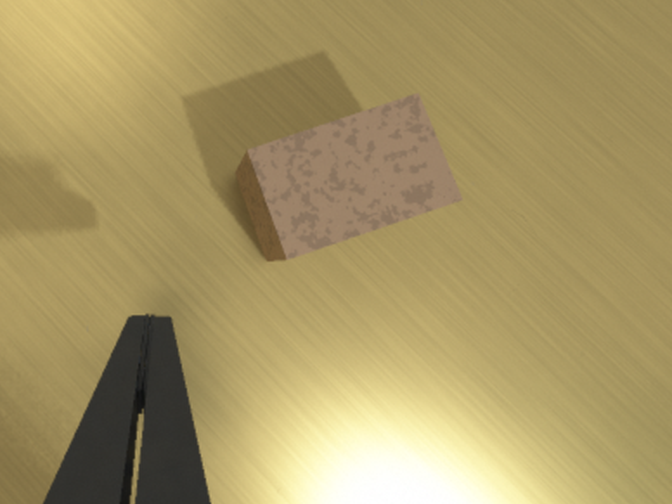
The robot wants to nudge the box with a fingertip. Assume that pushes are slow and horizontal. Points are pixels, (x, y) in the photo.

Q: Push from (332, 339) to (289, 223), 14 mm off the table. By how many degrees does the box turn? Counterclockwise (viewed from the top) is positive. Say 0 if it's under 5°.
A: -19
